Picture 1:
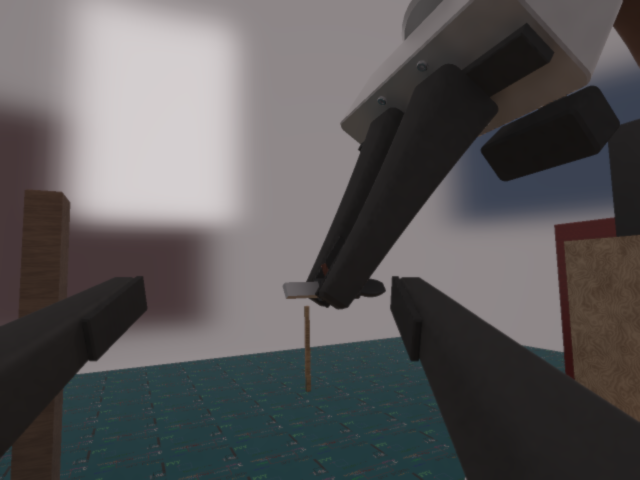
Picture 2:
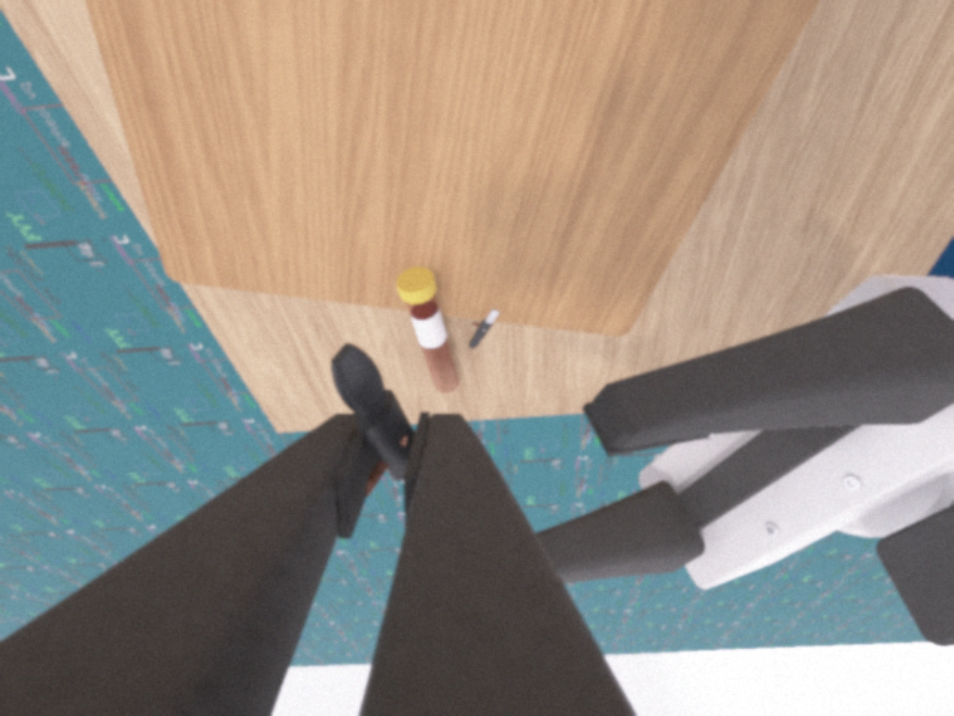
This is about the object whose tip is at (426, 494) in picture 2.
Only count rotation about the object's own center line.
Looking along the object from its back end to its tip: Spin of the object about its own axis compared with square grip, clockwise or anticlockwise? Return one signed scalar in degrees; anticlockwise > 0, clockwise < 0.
-30
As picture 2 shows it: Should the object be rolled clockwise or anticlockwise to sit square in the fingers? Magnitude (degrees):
30 deg anticlockwise
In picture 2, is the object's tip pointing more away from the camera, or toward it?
away
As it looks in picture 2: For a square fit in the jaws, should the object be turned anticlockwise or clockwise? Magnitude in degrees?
30 deg anticlockwise
